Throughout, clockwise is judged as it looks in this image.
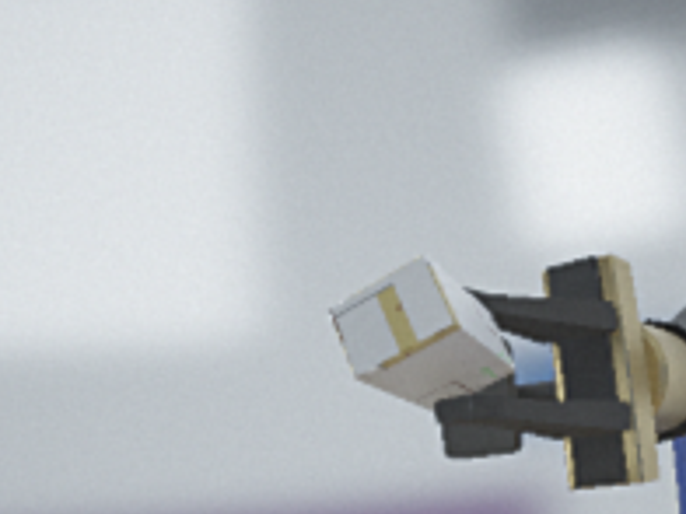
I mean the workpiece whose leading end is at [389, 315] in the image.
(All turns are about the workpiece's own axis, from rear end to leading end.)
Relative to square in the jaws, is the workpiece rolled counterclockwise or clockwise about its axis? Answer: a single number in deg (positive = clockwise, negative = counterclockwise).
-19
